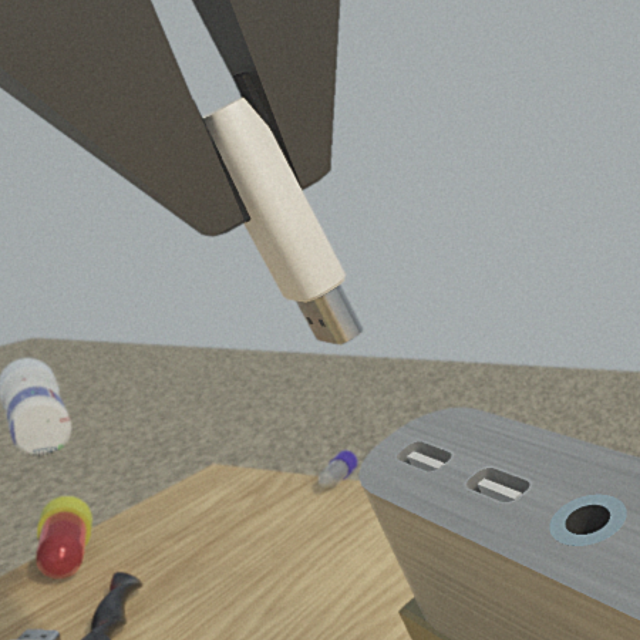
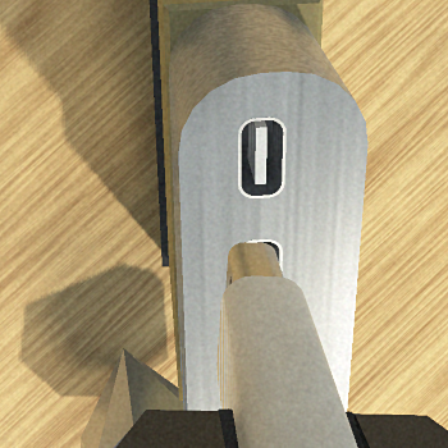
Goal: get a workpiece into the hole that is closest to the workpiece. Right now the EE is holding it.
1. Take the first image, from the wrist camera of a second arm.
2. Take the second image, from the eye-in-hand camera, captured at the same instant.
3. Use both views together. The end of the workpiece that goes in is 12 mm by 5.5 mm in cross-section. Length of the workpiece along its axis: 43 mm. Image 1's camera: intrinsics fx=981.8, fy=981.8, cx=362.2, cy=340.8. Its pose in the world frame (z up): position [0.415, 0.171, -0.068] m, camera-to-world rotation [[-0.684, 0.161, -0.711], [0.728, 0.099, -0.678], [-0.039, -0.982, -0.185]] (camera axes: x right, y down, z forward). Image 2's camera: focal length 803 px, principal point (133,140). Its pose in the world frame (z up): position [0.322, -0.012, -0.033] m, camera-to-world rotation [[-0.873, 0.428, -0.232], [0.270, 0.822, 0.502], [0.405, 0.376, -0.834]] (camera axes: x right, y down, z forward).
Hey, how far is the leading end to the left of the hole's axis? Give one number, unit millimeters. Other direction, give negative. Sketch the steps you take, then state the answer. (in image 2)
Leading end at (249,287), hole at (261,158)
Gap along the axis ≈ 30.8 mm
Pushed straight in, it lands at (222,165)
Its miss has a component of 40.2 px to the left
Scale that way ≈ 6.69 px/mm
Offset = 40.2 / 6.69 = 6.0 mm
Answer: 6.0
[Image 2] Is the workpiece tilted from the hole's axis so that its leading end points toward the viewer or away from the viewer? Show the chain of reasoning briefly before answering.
If it were straight, the workpiece would be seen about 37° from end-on
It's seen about 31° from end-on
Its rear end leans 37 - 31 = 6° toward the viewer, so its leading end points away from the viewer
Answer: away
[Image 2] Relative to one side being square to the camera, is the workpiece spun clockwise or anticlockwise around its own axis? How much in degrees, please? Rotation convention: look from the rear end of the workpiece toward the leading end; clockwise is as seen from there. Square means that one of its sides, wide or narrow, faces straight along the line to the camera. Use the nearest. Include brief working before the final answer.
Across its leading end, its midline runs from (225,287) to (272,288)
Square to the camera, that would run from (225,292) to (272,283)
So it's rolled about 16° clockwise
Answer: 16° clockwise
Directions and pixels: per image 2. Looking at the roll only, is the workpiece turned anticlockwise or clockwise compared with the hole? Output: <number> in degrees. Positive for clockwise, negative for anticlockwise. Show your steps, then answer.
Across its leading end, its midline runs from (225,287) to (272,288)
Matched to the hole, that would run from (225,288) to (273,286)
So it's rolled about 5° clockwise
Answer: 5
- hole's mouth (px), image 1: (423,456)
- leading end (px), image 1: (340,335)
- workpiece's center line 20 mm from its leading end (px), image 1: (286,234)
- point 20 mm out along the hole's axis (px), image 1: (385,368)
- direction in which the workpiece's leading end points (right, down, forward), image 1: [0.44, 0.84, 0.30]
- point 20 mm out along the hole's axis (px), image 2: (284,229)
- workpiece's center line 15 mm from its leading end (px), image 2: (266,364)
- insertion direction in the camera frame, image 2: [0.00, -0.43, 0.90]
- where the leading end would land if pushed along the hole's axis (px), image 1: (403,475)
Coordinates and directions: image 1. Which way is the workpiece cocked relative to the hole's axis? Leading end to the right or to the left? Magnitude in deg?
4° right
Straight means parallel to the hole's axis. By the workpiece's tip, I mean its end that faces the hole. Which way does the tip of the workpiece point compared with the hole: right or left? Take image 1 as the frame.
Right
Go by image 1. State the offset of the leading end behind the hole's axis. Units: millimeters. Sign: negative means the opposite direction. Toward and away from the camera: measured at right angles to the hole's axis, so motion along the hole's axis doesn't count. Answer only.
-3.4
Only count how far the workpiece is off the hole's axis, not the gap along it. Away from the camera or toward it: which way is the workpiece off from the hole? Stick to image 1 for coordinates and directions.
toward
